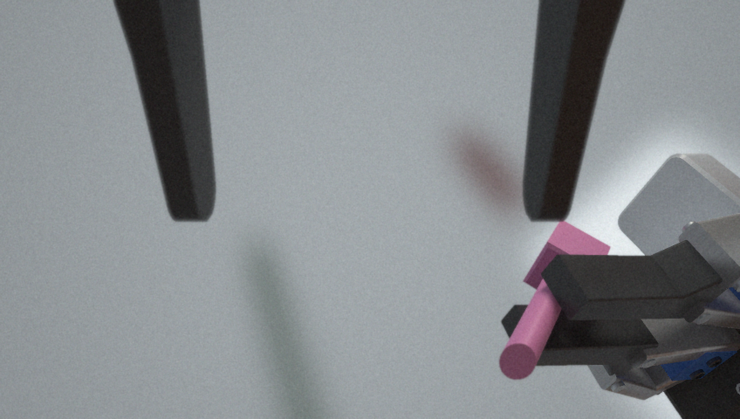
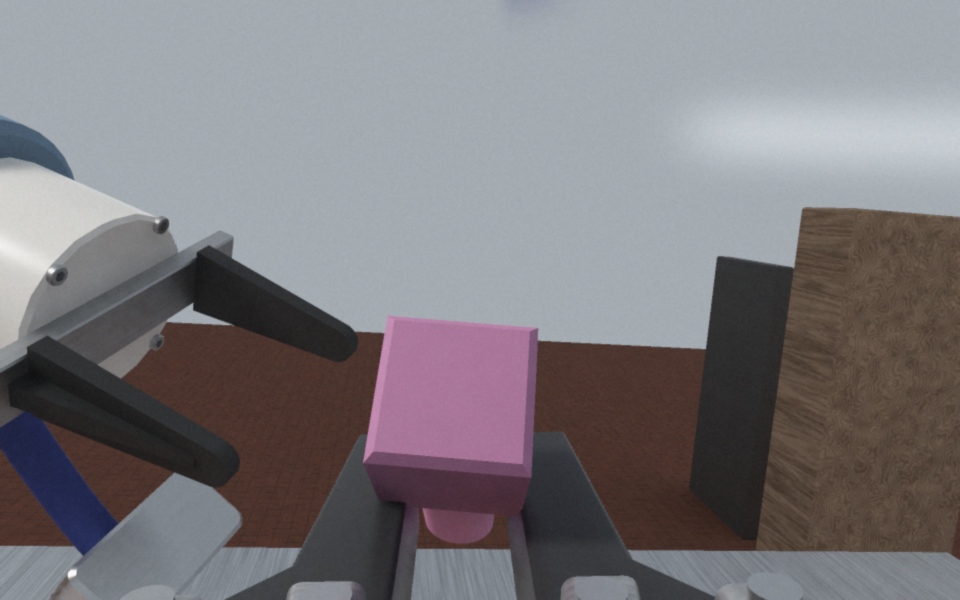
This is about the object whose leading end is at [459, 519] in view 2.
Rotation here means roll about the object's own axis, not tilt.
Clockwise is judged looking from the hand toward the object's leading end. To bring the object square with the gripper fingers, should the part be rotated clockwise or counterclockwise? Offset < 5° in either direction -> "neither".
Counterclockwise
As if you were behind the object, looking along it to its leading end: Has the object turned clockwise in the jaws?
Yes
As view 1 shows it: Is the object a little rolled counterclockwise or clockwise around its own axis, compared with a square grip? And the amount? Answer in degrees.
6° counterclockwise
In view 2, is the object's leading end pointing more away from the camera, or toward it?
Away
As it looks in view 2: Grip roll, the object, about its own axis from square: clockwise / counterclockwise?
Clockwise
